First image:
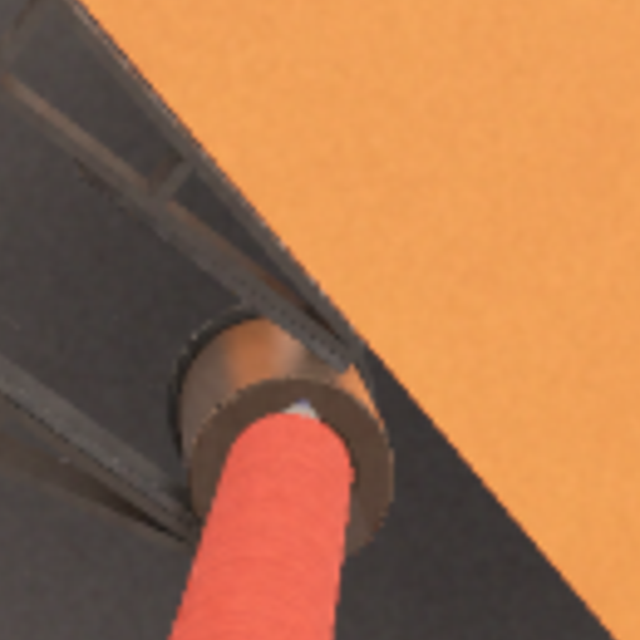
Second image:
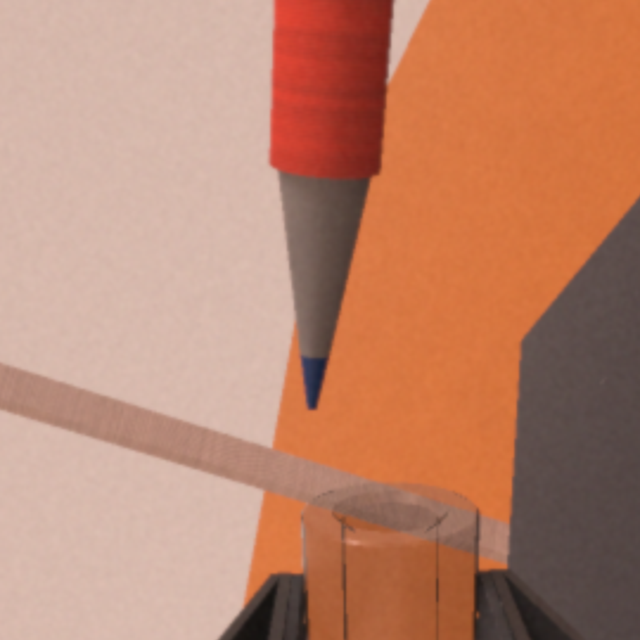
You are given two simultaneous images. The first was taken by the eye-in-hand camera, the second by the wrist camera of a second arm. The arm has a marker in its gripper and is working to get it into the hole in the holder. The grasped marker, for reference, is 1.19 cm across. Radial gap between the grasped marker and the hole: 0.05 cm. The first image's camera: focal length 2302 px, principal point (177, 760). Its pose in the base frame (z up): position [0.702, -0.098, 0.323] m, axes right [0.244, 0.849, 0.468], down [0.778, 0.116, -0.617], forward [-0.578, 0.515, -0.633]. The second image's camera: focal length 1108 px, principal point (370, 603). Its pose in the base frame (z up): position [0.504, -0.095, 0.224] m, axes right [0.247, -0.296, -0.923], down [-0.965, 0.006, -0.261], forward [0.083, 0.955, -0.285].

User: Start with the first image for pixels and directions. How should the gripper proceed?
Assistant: Tilt the marker's rear end 8 degrees to the right, pivoting on its leading end. Shift the marker 1.21 cm toward the bottom of the picture. Then guide it straight in.
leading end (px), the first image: (303, 405)
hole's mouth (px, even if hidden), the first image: (291, 478)
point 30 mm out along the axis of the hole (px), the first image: (313, 556)
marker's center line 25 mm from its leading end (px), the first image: (289, 469)
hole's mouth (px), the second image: (390, 510)
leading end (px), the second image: (312, 408)
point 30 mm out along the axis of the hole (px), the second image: (389, 275)
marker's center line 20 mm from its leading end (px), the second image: (321, 236)
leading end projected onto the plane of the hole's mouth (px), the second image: (316, 532)
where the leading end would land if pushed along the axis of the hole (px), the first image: (292, 372)
